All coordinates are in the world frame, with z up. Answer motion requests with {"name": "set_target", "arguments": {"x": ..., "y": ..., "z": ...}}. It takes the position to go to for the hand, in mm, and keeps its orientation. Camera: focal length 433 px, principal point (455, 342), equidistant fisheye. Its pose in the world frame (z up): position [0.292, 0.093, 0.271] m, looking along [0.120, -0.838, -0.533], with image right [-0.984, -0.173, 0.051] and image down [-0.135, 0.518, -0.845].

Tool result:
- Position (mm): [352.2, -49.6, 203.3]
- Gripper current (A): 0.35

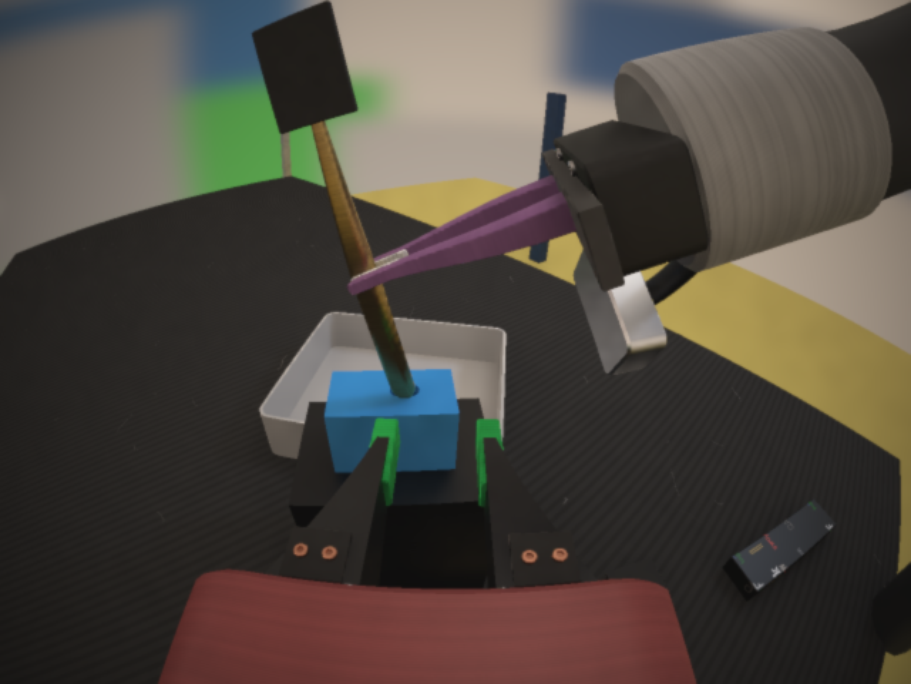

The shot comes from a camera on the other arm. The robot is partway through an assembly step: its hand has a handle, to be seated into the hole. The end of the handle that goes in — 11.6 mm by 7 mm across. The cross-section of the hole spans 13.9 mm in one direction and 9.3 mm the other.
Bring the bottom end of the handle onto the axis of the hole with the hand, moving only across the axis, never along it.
{"name": "set_target", "arguments": {"x": 354.1, "y": -54.4, "z": 203.3}}
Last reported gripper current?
0.35 A
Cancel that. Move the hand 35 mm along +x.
{"name": "set_target", "arguments": {"x": 387.2, "y": -49.6, "z": 203.3}}
